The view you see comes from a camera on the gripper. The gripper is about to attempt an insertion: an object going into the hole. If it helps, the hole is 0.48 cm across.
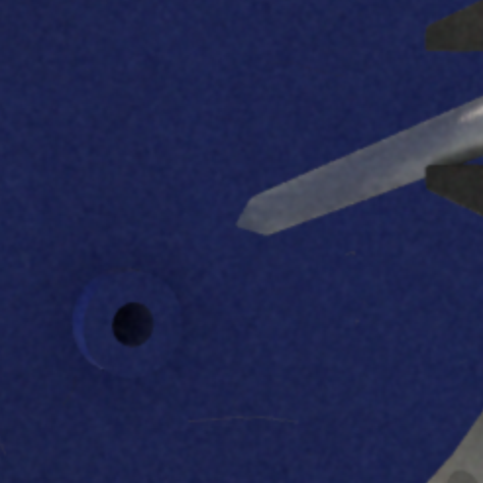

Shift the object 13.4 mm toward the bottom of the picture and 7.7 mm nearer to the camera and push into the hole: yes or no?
No. Swing the object's back end 13° toward the bottom of the picture and 5° further from the camera, pivoting on its tip. Then make that move, and push it straight in.
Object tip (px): [239, 224]
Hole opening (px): [133, 324]
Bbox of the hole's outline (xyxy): [112, 302, 153, 347]
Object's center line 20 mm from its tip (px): [327, 189]
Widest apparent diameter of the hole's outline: 45 px
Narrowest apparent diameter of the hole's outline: 41 px
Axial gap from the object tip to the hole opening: 2.7 mm
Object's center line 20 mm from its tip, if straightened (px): [333, 241]
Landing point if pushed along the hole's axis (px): [228, 222]
